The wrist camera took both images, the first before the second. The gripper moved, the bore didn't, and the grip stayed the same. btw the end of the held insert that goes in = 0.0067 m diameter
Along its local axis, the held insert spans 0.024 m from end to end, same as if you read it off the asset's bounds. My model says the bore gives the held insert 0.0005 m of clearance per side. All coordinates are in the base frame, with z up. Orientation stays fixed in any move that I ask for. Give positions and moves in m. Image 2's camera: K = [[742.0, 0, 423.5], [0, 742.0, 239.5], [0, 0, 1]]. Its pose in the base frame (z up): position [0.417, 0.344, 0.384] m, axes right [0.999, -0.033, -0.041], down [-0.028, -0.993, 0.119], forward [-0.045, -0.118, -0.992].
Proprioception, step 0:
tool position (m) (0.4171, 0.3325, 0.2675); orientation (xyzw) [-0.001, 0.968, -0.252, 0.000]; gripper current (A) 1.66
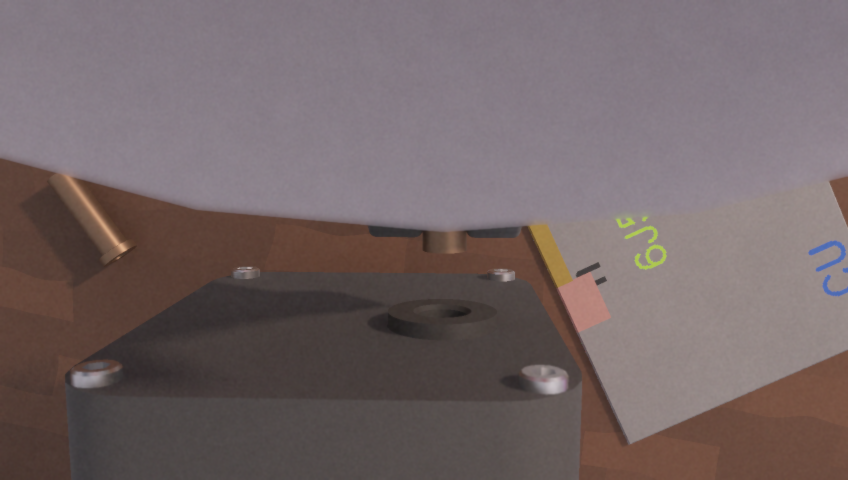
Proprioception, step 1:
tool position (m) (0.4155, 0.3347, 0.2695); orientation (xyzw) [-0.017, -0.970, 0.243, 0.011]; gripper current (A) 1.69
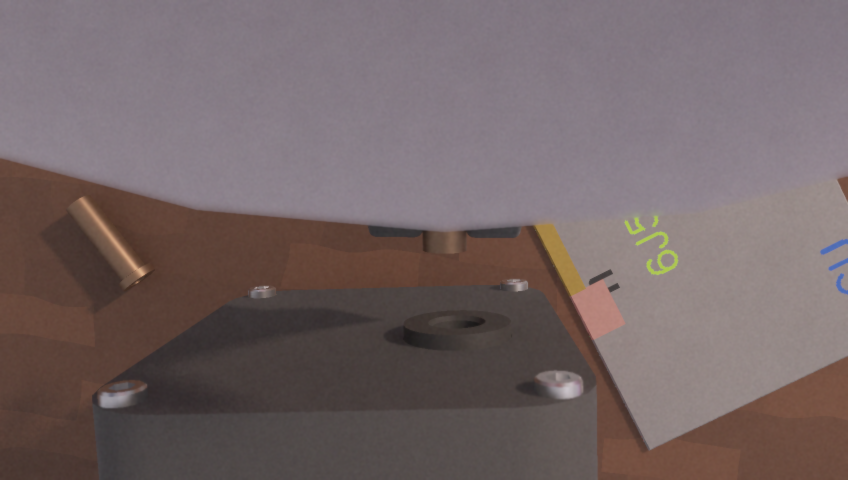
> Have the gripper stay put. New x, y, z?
(0.4155, 0.3347, 0.2695)

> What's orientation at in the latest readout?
[-0.017, -0.970, 0.243, 0.011]
